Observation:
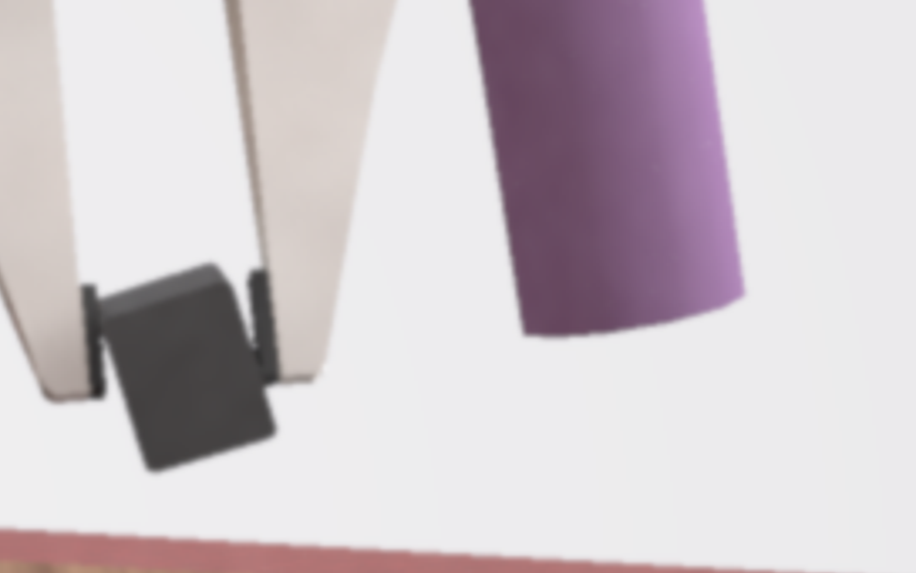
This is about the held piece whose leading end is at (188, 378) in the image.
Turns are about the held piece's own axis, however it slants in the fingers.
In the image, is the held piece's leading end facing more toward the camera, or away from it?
Toward
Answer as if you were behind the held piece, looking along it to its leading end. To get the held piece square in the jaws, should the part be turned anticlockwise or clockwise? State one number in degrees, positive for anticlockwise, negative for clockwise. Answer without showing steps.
14
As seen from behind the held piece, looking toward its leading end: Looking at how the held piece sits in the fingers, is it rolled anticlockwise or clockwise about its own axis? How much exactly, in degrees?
14 deg clockwise
